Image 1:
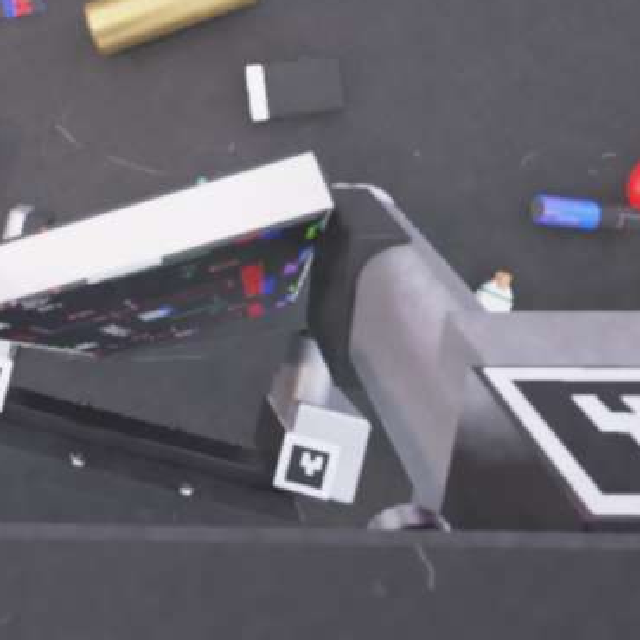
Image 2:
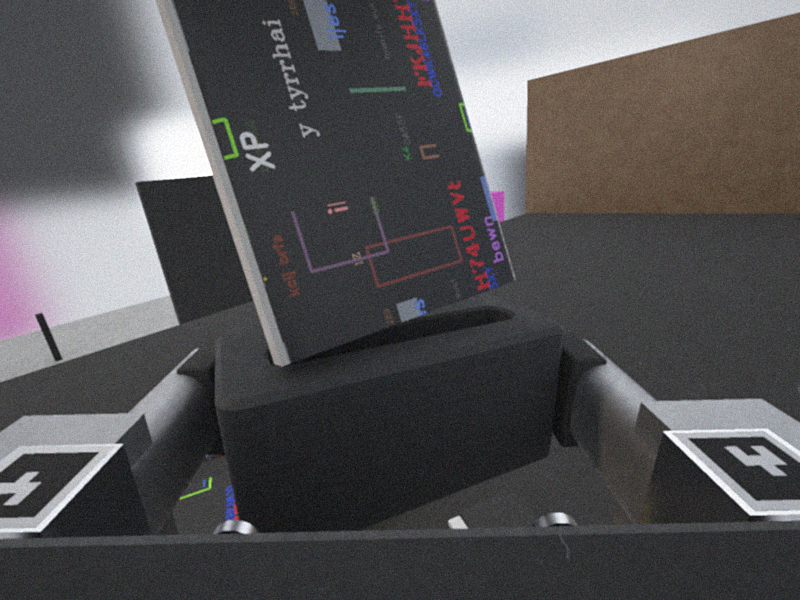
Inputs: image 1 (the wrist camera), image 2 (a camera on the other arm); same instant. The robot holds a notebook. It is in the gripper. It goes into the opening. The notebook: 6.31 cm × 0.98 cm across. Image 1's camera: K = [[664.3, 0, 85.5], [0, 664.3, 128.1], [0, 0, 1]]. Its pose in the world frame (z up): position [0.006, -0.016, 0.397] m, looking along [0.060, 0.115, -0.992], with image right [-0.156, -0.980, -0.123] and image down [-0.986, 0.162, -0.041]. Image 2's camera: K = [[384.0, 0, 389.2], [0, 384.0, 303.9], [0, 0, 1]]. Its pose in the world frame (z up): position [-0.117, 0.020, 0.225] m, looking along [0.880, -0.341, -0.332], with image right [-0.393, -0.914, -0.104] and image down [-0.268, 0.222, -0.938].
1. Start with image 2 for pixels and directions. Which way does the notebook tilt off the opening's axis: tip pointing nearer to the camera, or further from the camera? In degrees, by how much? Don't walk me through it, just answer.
14.0 degrees nearer

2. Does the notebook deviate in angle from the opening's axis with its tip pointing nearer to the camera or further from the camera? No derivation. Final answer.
nearer

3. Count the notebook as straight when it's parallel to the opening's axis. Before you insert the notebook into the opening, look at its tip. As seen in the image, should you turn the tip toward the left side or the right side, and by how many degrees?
The left side, 15.5 degrees

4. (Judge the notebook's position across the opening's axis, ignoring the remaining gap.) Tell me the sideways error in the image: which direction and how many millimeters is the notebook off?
Right, 2 mm

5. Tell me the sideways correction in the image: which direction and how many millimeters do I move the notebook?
Left, 2 mm

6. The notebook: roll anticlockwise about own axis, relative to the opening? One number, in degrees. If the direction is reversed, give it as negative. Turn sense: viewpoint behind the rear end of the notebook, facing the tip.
7.3

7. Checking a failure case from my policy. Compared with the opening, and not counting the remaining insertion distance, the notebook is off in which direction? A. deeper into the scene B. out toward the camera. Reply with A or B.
B

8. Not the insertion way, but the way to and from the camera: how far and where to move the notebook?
5 mm farther from the camera

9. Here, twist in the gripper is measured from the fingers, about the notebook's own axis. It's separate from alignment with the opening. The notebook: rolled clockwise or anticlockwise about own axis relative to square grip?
anticlockwise
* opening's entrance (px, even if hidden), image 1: x=184, y=292
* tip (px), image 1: x=189, y=315
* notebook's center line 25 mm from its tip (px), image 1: x=180, y=306
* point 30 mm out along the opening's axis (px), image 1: x=195, y=315
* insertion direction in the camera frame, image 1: [0.05, 0.05, 1.00]
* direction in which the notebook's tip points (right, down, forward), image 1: [0.24, 0.34, 0.91]
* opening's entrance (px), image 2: x=401, y=330
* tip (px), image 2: x=411, y=316
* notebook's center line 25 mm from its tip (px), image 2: x=379, y=211
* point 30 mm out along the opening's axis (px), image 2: x=398, y=206
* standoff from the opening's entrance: 6 mm
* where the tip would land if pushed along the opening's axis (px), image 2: x=411, y=338
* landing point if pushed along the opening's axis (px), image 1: x=187, y=310
